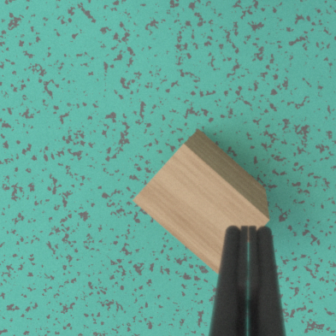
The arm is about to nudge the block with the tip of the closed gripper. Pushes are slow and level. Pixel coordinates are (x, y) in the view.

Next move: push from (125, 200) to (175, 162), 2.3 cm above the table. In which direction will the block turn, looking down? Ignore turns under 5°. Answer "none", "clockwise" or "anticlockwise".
clockwise
